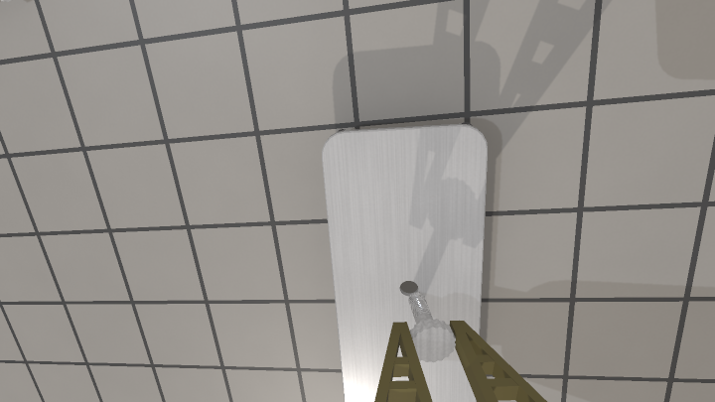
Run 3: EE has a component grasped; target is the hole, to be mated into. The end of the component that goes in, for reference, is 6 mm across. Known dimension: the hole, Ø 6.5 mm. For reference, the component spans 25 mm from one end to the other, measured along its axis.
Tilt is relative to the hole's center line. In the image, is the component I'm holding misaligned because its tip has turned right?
No
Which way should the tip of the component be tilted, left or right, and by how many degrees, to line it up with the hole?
Right, 11.7 degrees
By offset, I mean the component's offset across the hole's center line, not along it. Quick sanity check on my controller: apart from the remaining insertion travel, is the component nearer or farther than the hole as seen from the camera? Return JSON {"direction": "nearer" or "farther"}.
{"direction": "farther"}
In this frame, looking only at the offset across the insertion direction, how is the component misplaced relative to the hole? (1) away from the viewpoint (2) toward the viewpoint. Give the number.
1
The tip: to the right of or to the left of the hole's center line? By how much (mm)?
2.6 mm right
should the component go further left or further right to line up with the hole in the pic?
further left
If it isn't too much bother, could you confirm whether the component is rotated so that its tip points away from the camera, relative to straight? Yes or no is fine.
No
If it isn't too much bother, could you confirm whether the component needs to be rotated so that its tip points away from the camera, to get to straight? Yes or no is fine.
Yes
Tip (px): x=416, y=298
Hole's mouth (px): x=409, y=288
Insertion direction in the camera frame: [0.21, -0.43, 0.88]
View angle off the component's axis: 37.2°
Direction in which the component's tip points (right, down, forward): [0.00, -0.46, 0.89]
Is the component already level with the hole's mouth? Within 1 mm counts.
Yes
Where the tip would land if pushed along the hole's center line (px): x=416, y=297
